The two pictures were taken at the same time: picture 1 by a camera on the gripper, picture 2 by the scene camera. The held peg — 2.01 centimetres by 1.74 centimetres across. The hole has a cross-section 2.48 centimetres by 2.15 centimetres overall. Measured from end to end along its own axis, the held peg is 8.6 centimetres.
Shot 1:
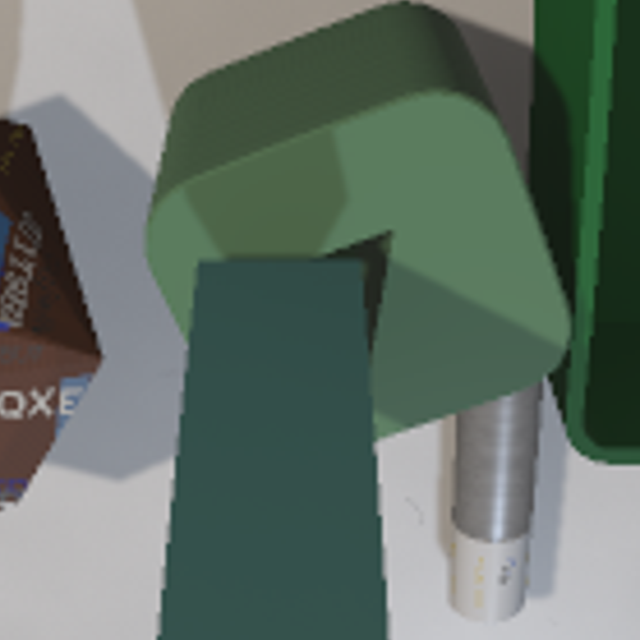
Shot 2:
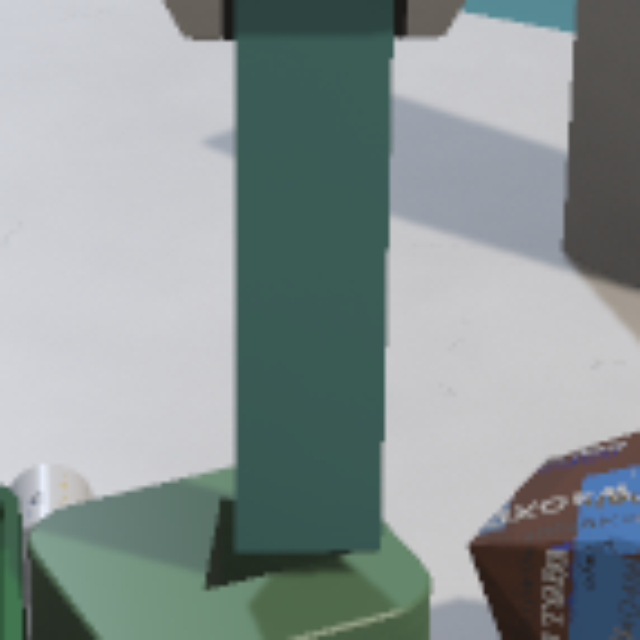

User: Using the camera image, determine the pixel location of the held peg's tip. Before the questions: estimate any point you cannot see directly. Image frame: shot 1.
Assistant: [279, 298]
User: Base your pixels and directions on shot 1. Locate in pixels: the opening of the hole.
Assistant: [324, 308]
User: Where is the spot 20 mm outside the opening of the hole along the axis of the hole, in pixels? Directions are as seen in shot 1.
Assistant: [328, 383]
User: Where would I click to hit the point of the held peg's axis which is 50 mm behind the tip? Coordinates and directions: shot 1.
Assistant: [275, 559]
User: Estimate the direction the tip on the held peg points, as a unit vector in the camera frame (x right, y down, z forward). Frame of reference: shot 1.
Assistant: [0.01, -0.66, 0.75]
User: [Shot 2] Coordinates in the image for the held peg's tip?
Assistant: [306, 535]
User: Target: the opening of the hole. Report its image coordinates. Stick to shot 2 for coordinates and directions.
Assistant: [263, 544]
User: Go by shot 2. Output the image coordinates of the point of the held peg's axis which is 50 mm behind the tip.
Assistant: [309, 196]
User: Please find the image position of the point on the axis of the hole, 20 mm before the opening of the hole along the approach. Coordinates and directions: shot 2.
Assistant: [263, 421]
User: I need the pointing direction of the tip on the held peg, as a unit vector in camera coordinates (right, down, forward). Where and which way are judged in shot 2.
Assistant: [-0.04, 0.89, 0.46]
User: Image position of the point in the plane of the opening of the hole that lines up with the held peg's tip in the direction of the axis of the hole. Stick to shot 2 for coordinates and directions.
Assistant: [305, 556]
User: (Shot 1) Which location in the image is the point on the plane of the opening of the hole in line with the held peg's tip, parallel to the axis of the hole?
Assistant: [279, 286]
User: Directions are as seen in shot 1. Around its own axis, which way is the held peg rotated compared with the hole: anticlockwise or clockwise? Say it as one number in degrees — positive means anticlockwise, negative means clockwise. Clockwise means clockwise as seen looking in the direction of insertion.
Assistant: -22.7
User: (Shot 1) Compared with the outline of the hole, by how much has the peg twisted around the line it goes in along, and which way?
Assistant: Clockwise, 22.7°.
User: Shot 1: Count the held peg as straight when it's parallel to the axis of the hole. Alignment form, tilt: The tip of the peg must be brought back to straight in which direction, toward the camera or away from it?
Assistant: The tip must be brought back 5.2° away from the camera.
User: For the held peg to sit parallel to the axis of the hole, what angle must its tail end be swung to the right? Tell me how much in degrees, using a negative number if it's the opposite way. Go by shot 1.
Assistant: 0.6
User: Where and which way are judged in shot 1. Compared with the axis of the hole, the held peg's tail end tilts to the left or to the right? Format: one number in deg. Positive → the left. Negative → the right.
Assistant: 0.6
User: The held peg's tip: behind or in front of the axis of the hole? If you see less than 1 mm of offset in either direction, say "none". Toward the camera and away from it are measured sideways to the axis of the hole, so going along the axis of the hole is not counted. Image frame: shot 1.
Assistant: In front
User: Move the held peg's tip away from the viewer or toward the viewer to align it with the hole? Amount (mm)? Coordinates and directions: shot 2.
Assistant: Away, 2.9 mm
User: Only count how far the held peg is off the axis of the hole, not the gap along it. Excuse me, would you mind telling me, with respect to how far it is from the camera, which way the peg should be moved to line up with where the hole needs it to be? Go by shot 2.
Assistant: Farther from the camera
